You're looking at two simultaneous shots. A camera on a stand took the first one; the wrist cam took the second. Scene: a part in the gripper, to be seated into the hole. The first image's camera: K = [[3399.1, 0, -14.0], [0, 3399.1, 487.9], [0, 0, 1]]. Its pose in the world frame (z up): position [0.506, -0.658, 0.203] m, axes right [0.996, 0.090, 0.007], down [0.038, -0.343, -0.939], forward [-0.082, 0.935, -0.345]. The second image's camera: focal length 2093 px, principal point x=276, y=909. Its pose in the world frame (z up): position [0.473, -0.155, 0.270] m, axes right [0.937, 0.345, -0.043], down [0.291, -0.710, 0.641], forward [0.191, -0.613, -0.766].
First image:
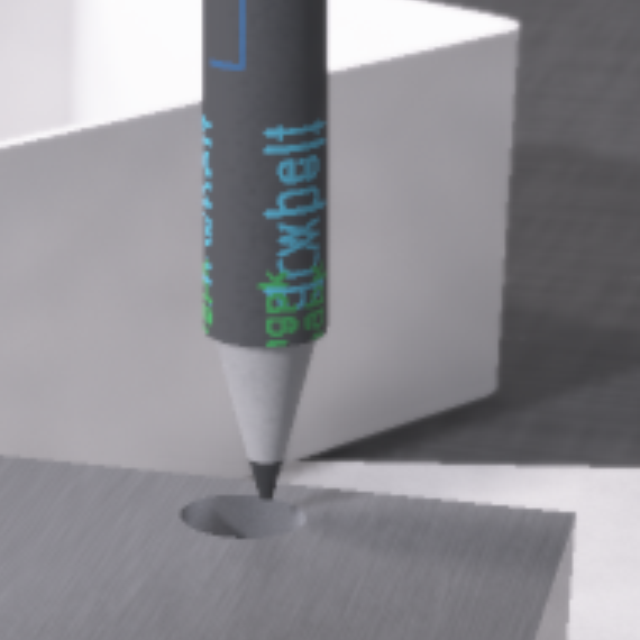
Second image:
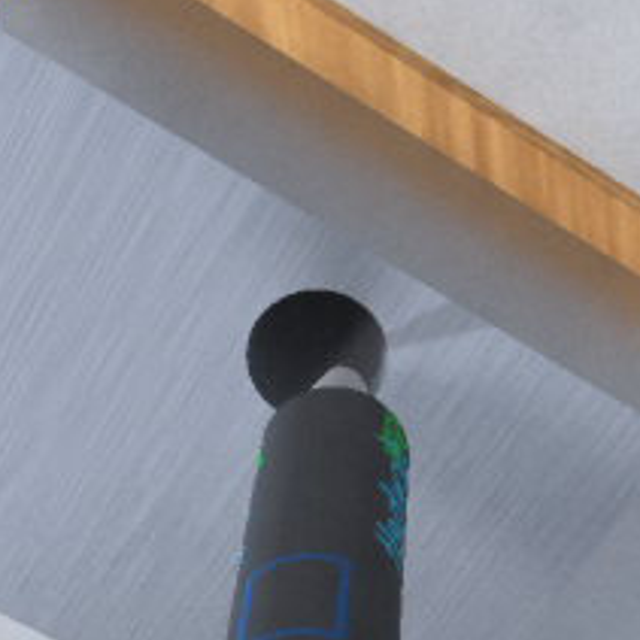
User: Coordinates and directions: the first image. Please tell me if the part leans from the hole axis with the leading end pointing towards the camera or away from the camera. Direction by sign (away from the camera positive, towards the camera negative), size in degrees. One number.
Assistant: -1
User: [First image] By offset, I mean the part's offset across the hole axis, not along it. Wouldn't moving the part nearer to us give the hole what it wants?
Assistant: Yes
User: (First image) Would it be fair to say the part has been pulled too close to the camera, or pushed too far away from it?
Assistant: pushed
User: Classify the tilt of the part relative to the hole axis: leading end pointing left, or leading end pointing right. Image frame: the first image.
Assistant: Right
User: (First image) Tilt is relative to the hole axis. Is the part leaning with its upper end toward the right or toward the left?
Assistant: Its upper end is leaning toward the left.
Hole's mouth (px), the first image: x=242, y=516
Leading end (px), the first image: x=266, y=498
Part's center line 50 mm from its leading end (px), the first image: x=265, y=113
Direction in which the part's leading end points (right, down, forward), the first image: [0.03, 0.94, 0.33]
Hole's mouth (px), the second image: x=317, y=357
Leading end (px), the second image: x=344, y=365
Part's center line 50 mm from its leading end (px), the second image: x=319, y=590
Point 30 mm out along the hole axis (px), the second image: x=308, y=488
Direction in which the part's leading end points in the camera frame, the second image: [0.07, -0.62, 0.78]
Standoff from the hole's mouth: 2 mm
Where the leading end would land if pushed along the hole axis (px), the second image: x=345, y=357
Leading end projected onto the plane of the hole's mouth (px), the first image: x=265, y=514
